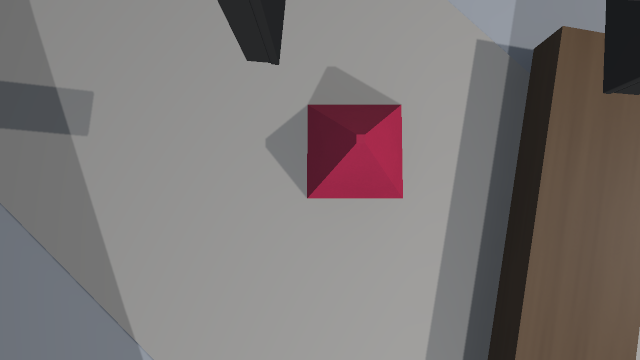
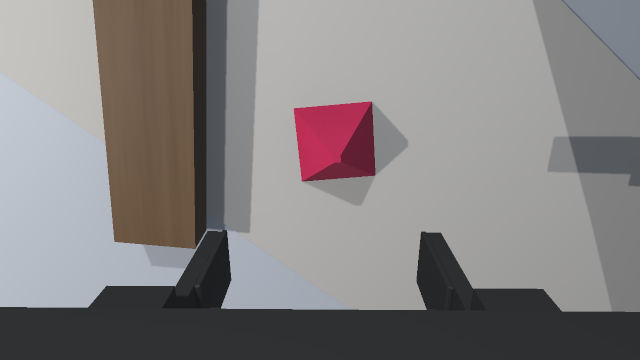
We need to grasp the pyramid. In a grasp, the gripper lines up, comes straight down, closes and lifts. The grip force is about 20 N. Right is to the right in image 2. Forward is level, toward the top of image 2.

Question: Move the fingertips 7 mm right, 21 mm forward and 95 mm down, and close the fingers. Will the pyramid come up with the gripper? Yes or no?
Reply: No

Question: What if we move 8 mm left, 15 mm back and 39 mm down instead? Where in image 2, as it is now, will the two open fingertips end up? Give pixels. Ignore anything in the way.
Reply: (233, 236) and (373, 237)

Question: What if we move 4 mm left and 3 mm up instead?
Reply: (215, 260) and (408, 261)

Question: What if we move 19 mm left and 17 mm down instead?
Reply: (185, 230) and (351, 231)
